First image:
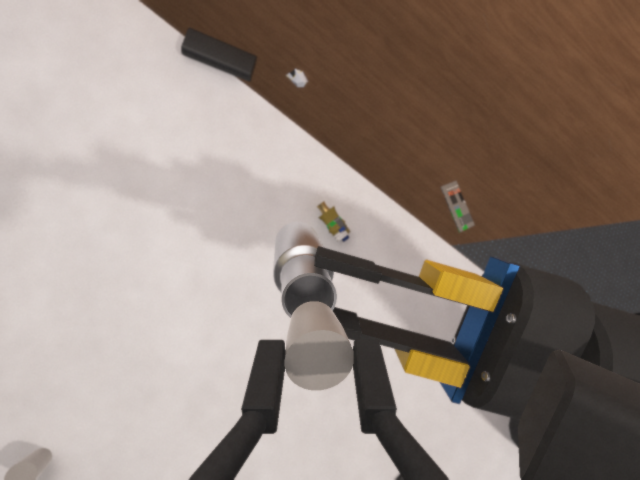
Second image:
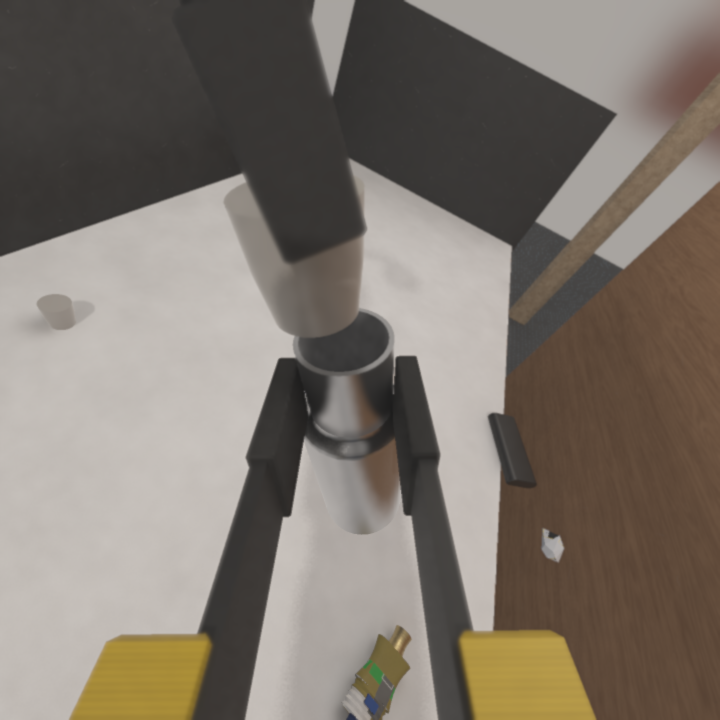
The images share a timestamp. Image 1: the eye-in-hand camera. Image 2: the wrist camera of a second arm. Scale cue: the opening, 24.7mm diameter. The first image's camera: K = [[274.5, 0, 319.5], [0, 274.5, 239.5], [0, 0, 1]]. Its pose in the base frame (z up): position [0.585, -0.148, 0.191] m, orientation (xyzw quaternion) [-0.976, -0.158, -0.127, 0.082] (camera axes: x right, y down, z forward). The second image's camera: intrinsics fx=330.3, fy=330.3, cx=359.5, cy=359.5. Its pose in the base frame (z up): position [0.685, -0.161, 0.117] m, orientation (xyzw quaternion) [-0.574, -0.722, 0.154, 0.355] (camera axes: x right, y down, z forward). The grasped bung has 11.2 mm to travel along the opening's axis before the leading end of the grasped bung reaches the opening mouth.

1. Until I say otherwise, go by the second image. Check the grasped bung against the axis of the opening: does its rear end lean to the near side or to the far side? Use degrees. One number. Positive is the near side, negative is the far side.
-1
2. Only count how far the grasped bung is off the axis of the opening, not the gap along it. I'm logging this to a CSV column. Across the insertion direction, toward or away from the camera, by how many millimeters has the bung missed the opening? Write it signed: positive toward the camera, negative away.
1.0
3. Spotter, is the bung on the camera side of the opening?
Yes
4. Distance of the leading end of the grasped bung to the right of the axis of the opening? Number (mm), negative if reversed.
-5.7
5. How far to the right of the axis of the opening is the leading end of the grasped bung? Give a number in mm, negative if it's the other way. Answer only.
-5.7
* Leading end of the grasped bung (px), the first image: (312, 321)
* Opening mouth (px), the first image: (309, 299)
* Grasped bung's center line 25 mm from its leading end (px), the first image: (319, 357)
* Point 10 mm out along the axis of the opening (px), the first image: (311, 309)
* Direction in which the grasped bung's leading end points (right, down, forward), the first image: [-0.12, -0.25, 0.96]
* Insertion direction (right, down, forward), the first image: [-0.14, -0.25, 0.96]
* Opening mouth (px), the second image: (343, 338)
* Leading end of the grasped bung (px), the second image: (316, 309)
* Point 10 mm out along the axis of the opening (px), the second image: (339, 308)
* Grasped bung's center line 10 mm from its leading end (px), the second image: (309, 272)
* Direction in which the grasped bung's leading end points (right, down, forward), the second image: [0.06, 0.71, 0.70]
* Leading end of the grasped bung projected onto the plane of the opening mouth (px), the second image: (323, 343)
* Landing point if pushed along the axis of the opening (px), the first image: (310, 309)
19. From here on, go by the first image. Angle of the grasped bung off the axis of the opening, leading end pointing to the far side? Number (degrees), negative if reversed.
0
